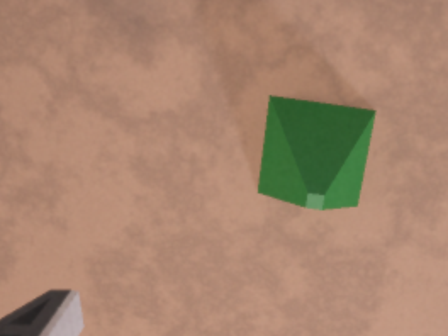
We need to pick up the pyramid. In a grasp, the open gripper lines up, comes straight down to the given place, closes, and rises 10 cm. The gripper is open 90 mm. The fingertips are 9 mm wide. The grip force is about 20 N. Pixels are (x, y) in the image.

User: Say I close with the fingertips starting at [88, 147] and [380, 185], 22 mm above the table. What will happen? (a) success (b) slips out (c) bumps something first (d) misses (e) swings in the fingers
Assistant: a
